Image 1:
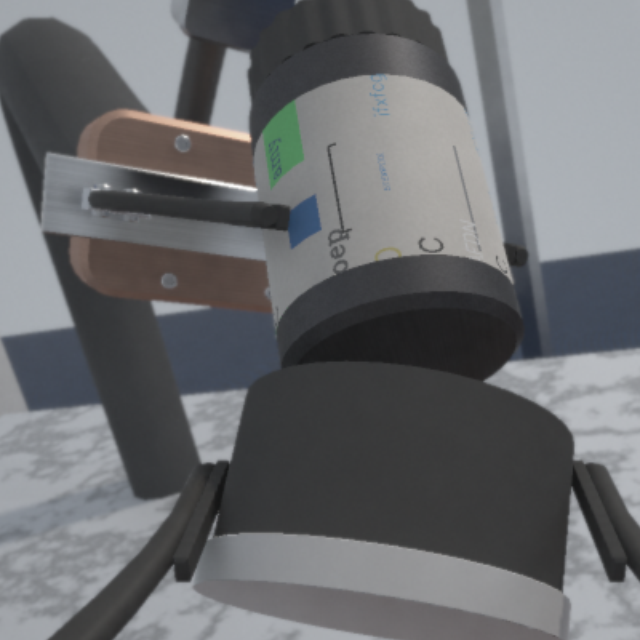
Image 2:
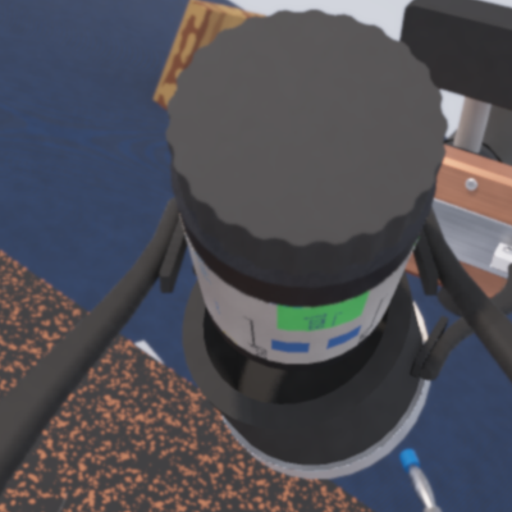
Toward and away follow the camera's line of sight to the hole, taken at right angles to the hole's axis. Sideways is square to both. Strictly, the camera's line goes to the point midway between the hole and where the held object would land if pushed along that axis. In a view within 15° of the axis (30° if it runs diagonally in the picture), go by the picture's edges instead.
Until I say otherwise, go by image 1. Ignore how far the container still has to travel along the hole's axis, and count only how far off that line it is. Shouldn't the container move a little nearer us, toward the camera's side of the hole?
No
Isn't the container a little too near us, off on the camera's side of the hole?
Yes
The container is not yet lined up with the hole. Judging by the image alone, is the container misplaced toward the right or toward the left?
Toward the left
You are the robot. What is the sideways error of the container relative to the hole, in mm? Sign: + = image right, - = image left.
-2.4 mm
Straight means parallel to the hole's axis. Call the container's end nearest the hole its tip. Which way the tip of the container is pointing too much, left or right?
It points too much to the right.
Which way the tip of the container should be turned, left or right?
It should be turned to the left.
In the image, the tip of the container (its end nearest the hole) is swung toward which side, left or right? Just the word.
right
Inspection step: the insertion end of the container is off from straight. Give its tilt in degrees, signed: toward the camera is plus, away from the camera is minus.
3°
